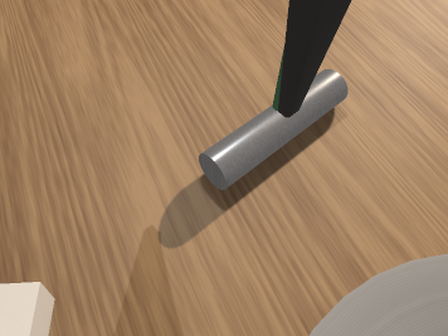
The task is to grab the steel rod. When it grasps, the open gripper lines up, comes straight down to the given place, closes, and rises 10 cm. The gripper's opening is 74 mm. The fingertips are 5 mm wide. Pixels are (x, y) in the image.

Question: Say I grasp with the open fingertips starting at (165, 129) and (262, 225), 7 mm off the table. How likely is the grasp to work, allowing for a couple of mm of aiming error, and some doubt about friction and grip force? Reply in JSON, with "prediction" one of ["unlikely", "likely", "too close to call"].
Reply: {"prediction": "too close to call"}
